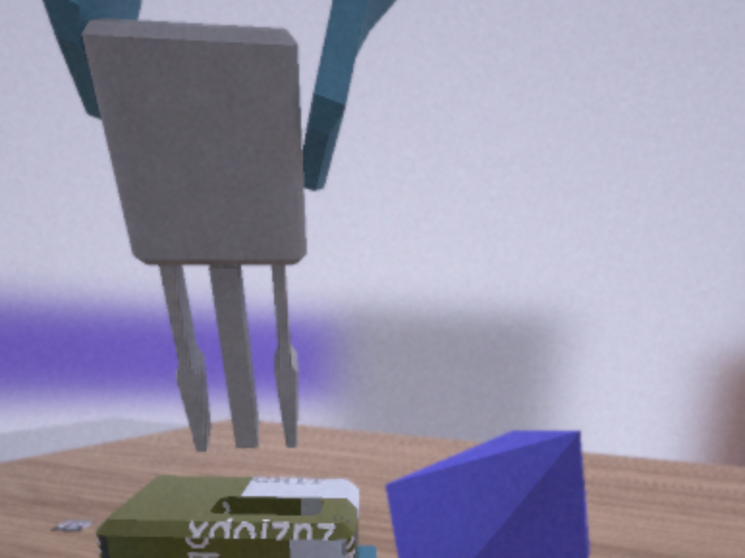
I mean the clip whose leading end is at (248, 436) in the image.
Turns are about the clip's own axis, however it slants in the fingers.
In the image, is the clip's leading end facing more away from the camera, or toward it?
away
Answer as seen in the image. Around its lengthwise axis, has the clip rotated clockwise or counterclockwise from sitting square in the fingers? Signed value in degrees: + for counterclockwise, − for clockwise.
+5
